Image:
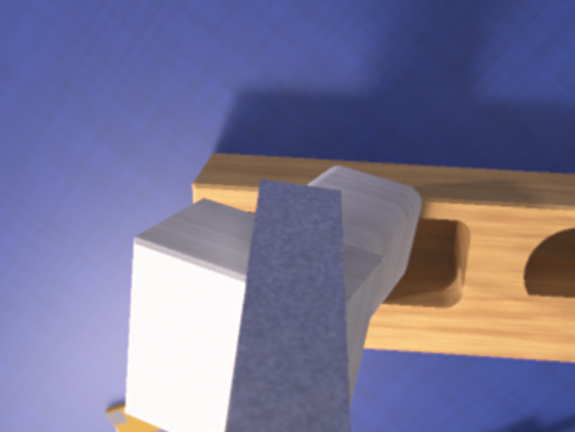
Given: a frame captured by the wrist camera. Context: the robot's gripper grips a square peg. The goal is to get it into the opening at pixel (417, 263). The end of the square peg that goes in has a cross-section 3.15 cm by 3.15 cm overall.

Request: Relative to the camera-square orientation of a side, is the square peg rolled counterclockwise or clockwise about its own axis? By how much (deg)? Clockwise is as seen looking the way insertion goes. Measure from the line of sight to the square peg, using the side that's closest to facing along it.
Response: Counterclockwise, 30°

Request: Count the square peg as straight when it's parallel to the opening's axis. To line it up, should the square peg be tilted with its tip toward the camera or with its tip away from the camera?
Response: Tilt it 4° with its tip toward the camera.

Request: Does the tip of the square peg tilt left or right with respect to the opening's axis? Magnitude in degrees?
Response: Right, 18°

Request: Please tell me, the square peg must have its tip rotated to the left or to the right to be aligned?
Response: To the left.

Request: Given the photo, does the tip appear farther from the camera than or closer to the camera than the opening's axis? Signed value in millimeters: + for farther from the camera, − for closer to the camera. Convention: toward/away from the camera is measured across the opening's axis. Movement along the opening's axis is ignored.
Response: -18.6

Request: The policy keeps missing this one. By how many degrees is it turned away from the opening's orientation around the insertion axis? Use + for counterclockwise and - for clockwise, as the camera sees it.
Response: -7°

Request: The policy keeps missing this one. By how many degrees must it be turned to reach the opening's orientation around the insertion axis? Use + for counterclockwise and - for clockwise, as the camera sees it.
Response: 7°
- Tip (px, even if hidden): (366, 221)
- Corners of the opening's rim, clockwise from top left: (371, 214), (473, 220), (460, 309), (364, 303)
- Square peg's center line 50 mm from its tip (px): (303, 285)
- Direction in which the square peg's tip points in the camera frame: [0.36, -0.37, 0.86]
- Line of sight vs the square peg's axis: 27°
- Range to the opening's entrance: 23.8 cm
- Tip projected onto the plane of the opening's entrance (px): (367, 213)
